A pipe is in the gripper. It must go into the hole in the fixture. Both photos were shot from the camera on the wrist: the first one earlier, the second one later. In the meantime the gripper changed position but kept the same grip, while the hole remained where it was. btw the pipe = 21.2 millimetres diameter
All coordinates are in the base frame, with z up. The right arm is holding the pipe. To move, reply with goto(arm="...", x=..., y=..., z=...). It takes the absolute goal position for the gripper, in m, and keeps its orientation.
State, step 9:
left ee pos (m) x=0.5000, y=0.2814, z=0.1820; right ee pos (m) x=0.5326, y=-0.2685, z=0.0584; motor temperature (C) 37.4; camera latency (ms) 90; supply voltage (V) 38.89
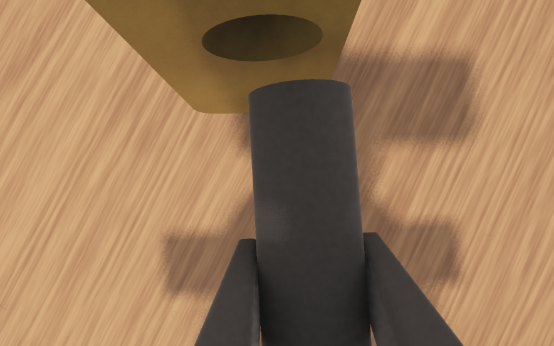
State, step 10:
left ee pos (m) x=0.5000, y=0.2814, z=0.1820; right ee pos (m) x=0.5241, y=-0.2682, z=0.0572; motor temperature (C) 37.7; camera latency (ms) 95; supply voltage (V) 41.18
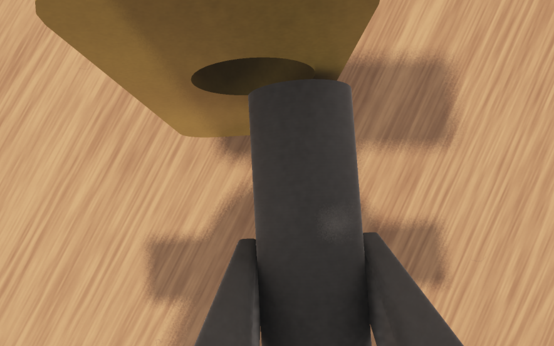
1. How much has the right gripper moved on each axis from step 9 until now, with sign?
x=-0.0085, y=0.0003, z=-0.0012
